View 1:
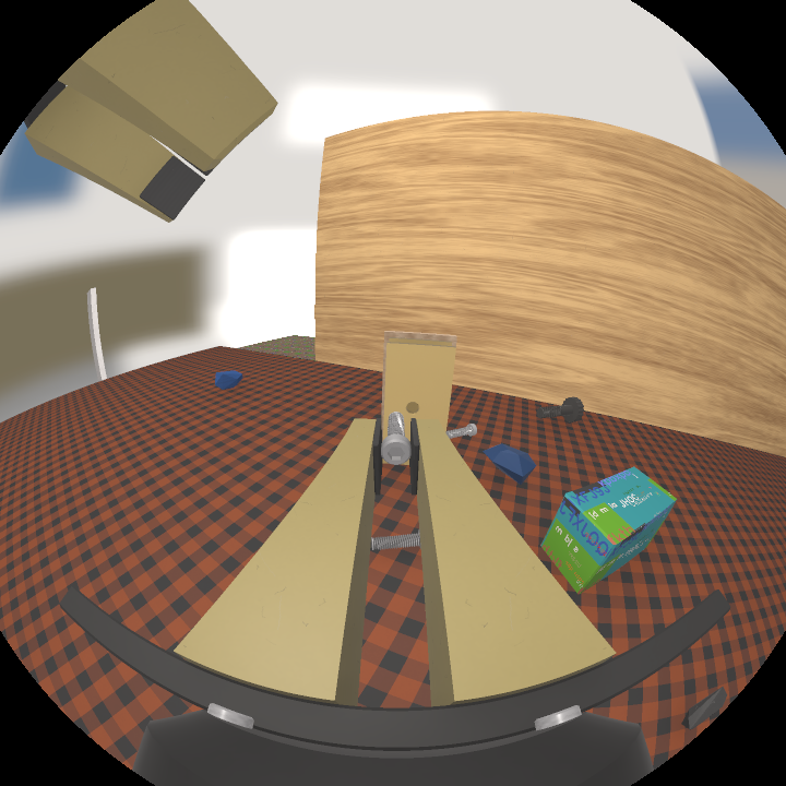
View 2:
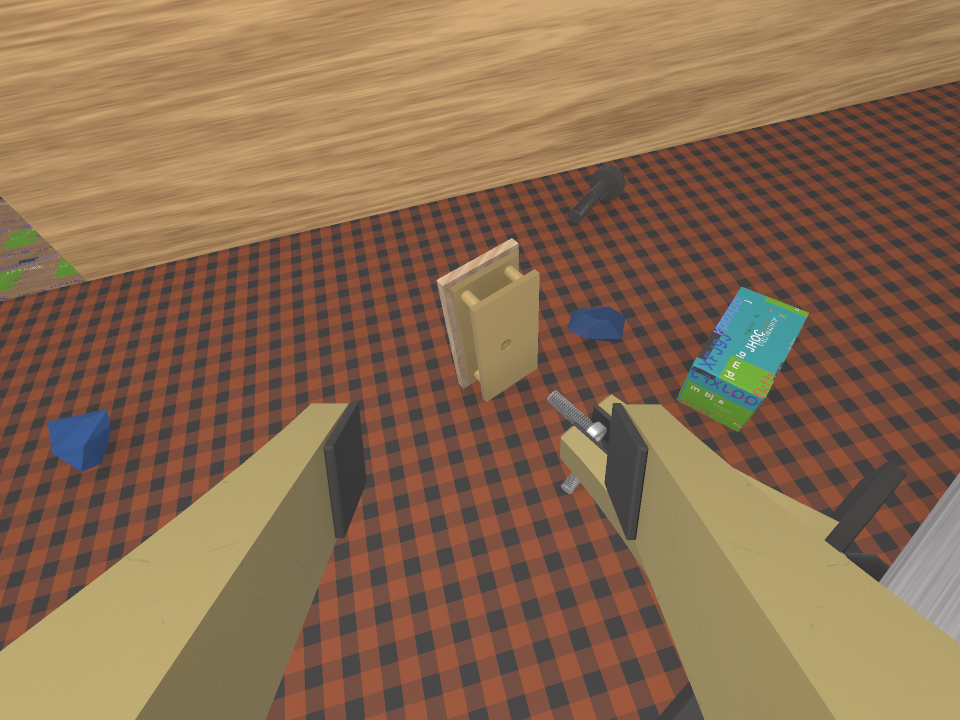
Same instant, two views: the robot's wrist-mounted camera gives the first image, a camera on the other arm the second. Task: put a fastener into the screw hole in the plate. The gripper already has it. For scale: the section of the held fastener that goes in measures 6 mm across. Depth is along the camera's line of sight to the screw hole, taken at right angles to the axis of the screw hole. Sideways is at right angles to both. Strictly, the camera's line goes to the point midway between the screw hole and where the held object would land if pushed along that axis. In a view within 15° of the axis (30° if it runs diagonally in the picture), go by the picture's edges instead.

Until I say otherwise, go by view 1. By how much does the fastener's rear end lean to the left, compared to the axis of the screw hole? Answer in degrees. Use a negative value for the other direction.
-3
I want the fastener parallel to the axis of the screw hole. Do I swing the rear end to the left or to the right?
Left
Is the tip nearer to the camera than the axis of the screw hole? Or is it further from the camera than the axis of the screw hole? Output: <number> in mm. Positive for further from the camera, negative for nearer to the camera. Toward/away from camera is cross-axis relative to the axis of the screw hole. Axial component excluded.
-12.4
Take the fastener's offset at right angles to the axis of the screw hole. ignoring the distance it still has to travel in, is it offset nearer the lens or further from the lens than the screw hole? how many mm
nearer the lens, 12.4 mm
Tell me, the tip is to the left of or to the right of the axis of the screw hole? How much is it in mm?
Left, 7.0 mm
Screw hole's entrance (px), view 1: x=412, y=408
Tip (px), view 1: x=396, y=418
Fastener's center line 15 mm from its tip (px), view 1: x=396, y=437
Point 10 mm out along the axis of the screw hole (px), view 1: x=412, y=416
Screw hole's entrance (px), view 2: x=506, y=345
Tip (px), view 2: x=552, y=395
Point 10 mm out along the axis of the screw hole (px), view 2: x=519, y=358
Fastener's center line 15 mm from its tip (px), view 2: x=579, y=420
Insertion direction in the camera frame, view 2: [-0.58, -0.63, 0.52]
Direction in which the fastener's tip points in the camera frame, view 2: [-0.63, -0.60, 0.50]
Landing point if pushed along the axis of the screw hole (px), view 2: x=492, y=336
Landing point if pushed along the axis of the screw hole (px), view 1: x=400, y=385
